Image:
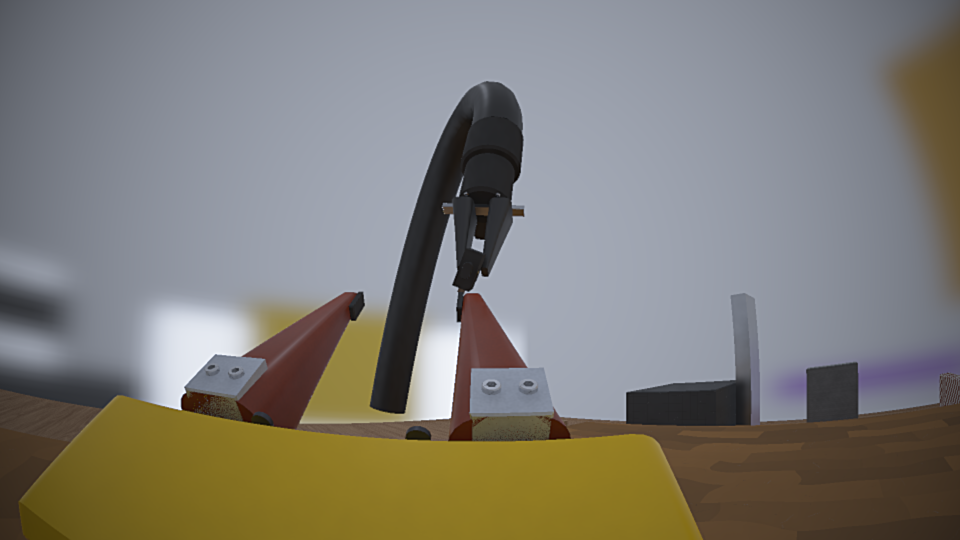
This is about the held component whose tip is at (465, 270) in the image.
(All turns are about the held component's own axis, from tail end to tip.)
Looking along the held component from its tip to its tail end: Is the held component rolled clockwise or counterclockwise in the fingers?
Clockwise
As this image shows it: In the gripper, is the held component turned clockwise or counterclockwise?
Clockwise
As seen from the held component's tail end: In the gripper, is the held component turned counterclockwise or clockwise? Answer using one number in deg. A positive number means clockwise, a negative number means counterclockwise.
-19
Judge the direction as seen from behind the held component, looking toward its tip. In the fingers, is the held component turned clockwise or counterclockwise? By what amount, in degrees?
19° counterclockwise
